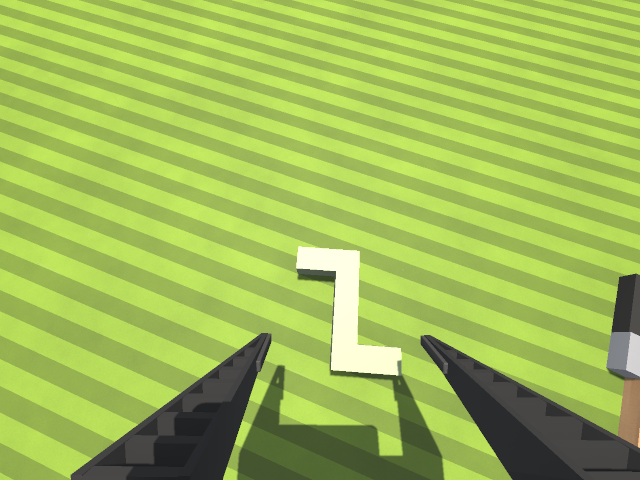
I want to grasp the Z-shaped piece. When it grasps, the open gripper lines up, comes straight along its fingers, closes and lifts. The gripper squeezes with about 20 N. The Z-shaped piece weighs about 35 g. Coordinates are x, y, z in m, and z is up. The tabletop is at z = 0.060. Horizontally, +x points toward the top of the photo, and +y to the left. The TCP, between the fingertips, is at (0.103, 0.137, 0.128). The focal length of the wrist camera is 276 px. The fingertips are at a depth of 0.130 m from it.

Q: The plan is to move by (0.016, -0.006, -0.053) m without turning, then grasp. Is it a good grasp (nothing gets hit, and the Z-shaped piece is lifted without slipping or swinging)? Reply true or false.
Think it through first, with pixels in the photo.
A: Open fingertips: (294, 311) and (397, 313)
Their height above the table: 0.015 m
Way in: clear.
The fingers overlap it by 0.004 m from their tips.
Width at the pads: 0.015 m
Once gripped, the pads press on it head-on.
Weight: about 35 g
Center of mass: (345, 307)
The pads can hold that.
Answer: true

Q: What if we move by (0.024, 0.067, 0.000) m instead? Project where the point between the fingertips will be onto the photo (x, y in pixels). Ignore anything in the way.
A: (209, 287)

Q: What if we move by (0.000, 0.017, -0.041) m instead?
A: (312, 338)

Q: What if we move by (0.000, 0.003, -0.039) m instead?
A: (334, 338)

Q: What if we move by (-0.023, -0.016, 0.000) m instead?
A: (383, 393)

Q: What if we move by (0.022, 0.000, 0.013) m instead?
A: (348, 287)

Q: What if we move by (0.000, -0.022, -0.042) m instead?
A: (375, 338)

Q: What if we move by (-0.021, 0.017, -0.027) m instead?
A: (311, 380)
